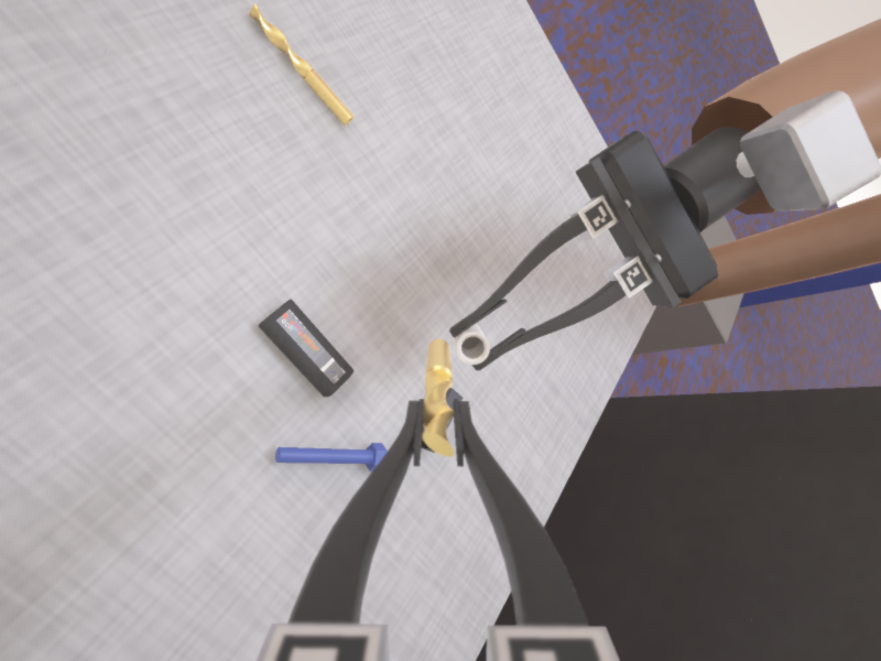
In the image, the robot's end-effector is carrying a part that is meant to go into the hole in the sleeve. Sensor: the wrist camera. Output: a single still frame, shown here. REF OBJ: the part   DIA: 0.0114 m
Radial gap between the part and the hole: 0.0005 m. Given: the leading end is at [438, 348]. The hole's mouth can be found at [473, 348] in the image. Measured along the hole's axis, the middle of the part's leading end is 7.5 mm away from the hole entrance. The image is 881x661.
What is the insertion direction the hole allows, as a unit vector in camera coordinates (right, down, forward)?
[-0.01, -0.19, 0.98]
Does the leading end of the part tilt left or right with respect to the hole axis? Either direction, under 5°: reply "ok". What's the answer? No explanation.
ok
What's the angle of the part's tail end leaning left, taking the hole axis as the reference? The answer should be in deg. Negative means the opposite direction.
1.3
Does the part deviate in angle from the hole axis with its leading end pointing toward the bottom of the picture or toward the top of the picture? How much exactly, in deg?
up, 3.4°
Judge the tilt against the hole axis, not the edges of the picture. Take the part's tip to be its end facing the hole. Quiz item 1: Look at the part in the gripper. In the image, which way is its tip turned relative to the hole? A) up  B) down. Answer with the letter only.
A
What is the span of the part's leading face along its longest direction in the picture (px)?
18 px
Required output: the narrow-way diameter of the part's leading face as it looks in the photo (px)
17 px
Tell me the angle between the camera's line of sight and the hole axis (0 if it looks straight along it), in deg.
13.7°
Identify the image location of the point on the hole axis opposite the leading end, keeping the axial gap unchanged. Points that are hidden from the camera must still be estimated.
[474, 351]
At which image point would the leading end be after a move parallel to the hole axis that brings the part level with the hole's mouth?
[438, 345]
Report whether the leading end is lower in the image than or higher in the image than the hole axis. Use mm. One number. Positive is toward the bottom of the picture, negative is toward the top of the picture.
-1.3
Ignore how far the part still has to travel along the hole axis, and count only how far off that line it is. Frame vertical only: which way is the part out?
Toward the top
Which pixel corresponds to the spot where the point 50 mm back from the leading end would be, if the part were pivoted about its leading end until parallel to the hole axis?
[441, 375]
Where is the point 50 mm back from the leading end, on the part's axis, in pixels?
[438, 382]
